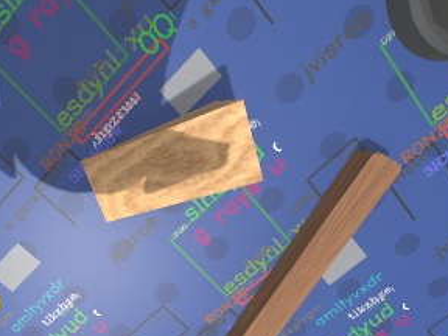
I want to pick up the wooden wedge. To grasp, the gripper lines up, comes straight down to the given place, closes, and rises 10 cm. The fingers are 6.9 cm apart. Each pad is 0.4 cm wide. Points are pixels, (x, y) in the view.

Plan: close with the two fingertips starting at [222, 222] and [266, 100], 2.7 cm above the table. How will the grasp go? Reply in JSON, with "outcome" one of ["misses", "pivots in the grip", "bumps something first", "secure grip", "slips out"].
{"outcome": "slips out"}
